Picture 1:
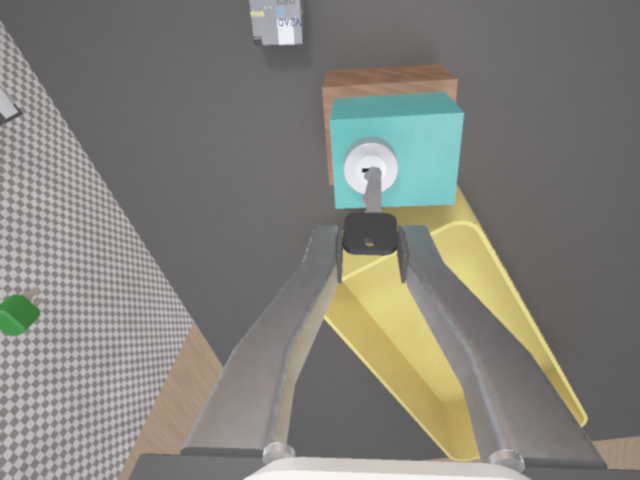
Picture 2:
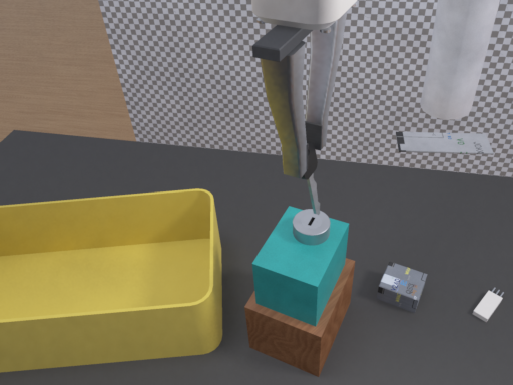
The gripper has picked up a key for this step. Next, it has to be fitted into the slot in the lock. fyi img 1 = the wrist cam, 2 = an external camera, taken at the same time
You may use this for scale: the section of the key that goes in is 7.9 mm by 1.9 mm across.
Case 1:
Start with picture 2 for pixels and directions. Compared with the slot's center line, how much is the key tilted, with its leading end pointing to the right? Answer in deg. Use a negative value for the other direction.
+11

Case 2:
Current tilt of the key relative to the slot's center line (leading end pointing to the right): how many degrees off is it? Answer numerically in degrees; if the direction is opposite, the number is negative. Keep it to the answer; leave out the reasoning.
+11

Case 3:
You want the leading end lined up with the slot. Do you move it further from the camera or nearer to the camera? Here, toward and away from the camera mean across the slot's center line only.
further

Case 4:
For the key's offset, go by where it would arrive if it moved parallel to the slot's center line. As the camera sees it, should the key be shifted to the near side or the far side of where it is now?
the far side

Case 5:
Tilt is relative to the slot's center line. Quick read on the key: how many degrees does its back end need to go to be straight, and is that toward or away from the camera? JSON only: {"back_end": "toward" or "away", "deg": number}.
{"back_end": "toward", "deg": 8}

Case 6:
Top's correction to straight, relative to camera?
8° toward the camera.
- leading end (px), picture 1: (372, 168)
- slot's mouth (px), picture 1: (370, 170)
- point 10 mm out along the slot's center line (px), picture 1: (371, 178)
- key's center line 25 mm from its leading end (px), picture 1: (371, 205)
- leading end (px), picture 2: (318, 213)
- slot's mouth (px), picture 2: (311, 221)
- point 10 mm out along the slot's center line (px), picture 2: (311, 210)
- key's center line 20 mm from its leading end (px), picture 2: (313, 188)
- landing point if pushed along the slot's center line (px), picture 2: (317, 223)
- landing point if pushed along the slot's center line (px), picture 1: (371, 160)

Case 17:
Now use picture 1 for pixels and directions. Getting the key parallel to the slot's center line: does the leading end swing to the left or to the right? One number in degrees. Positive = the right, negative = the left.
-4
